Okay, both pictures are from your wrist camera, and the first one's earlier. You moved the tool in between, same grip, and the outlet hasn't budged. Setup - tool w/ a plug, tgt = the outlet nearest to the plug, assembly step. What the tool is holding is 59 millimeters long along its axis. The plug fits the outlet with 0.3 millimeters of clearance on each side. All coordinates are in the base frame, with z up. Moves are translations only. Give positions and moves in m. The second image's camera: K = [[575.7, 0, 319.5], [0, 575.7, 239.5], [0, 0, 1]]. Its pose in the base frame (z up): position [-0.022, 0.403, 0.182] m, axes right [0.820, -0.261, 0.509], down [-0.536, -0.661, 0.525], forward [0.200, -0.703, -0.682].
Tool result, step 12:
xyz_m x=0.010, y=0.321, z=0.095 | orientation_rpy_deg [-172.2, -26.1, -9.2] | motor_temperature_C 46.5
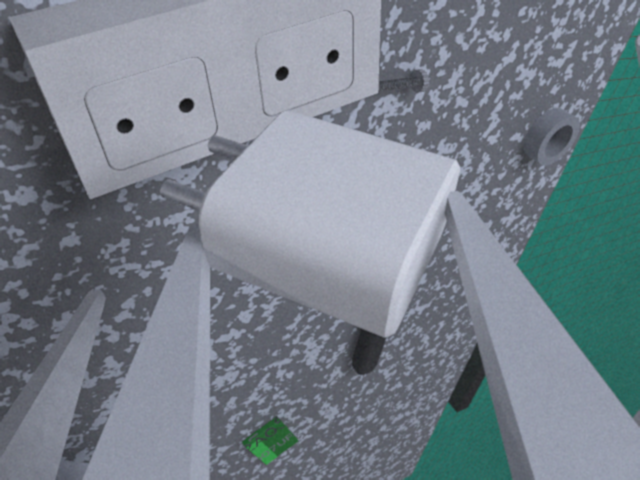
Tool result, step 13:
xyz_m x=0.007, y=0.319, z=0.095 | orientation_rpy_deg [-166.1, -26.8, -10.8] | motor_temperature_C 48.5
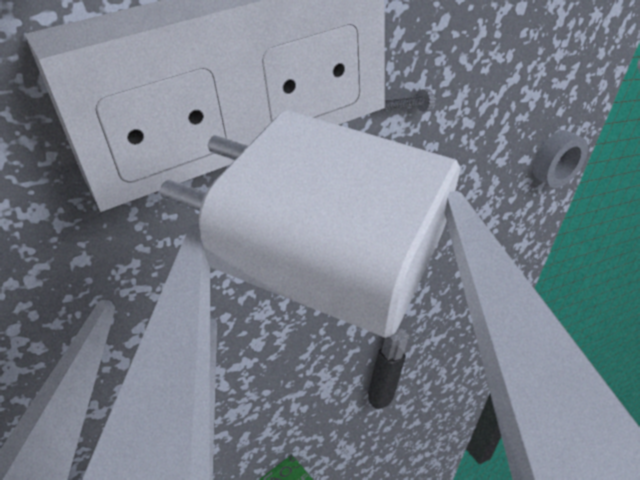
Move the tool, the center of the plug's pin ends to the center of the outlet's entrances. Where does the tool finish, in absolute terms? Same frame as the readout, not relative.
x=0.011, y=0.307, z=0.053
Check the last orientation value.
[-166.1, -26.8, -10.8]
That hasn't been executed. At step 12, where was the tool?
x=0.010, y=0.321, z=0.095
